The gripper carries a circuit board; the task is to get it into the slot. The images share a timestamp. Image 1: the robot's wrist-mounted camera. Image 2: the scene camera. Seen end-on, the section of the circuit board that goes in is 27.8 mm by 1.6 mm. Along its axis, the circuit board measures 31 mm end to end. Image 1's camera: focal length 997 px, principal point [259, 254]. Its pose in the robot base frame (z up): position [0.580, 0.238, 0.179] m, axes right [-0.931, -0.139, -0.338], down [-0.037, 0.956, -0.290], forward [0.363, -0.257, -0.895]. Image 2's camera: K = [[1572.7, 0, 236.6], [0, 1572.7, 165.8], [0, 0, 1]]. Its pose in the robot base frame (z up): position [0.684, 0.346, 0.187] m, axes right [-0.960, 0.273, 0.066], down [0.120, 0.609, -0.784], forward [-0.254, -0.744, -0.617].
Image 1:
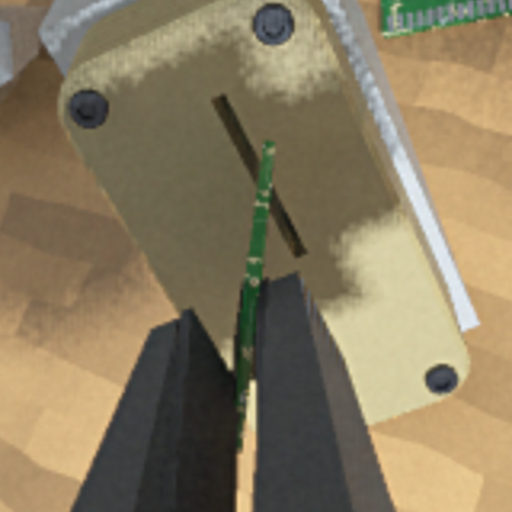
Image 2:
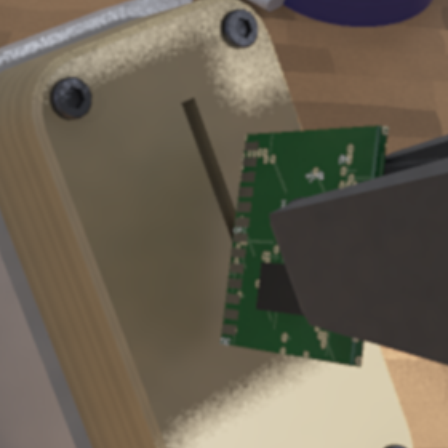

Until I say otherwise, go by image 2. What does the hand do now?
Tilt the circuit board's rear end 3° up in the image and 5° farther from the camera, pivoting on its leading end. Roll it 30° counterclockwise, as seen from its rear end. Move the circuit board 5.4 mm up in the image and 0.6 mm farther from the camera. Then slide it straight in.
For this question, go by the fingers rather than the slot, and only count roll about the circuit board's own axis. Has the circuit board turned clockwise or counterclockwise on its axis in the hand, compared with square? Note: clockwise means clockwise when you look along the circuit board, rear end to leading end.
clockwise
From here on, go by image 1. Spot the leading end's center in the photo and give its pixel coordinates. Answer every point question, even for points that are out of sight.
[261, 225]
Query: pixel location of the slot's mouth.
[261, 180]
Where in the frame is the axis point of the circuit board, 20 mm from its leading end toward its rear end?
[250, 312]
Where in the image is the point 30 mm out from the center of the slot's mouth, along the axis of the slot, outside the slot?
[262, 299]
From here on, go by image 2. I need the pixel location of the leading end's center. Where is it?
[237, 239]
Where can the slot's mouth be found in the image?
[223, 199]
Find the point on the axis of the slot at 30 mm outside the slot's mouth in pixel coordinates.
[362, 185]
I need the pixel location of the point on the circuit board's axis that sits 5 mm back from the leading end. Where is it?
[256, 239]
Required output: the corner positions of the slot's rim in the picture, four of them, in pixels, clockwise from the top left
[181, 102], [194, 97], [265, 293], [253, 299]
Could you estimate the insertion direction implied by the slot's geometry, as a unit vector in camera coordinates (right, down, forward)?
[-0.55, 0.07, 0.83]
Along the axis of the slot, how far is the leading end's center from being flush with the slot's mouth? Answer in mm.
3.3 mm
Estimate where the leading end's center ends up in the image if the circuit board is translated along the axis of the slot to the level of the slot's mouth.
[223, 239]
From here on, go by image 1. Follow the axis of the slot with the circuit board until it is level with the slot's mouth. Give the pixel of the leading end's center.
[261, 213]
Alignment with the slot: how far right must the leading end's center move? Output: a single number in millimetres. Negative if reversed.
0.0
